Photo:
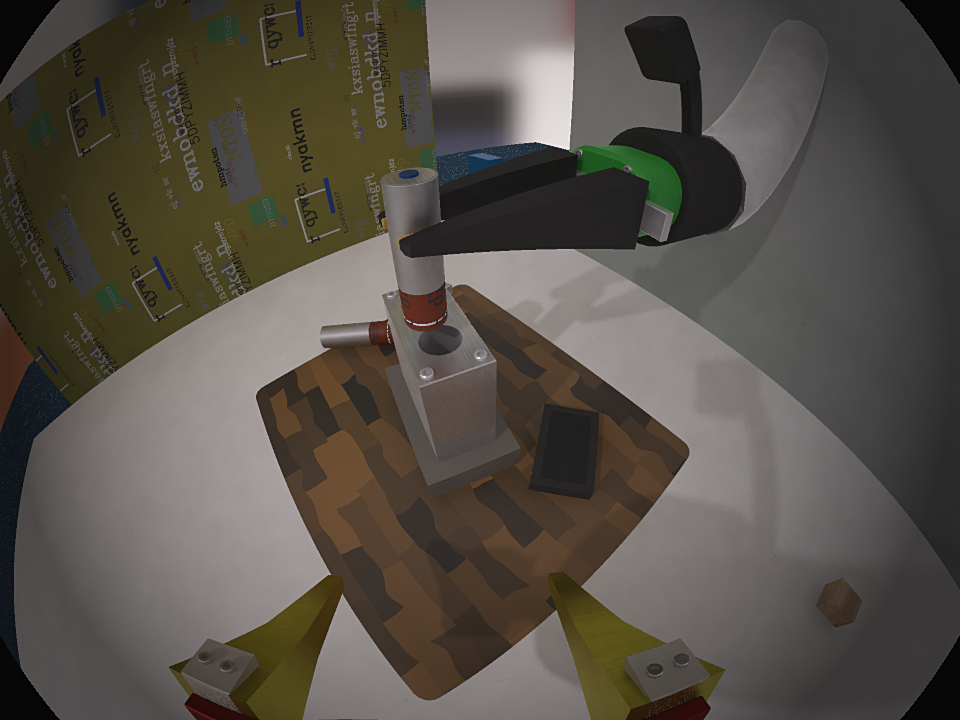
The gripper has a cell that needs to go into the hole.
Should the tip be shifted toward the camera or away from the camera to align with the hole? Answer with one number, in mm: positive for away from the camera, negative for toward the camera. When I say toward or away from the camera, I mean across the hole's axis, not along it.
-4
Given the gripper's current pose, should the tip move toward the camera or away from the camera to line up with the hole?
Toward
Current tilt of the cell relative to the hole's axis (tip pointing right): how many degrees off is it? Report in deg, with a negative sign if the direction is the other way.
-1
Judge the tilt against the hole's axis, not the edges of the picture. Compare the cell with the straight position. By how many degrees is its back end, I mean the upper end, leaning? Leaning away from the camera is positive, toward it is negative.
-4°
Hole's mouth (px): x=440, y=339
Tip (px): x=426, y=316
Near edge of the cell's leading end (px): x=428, y=331
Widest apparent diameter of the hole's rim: 44 px
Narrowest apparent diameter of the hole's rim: 30 px
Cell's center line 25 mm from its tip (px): x=420, y=274
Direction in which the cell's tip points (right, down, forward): [-0.01, 0.65, 0.76]
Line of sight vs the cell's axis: 48 degrees
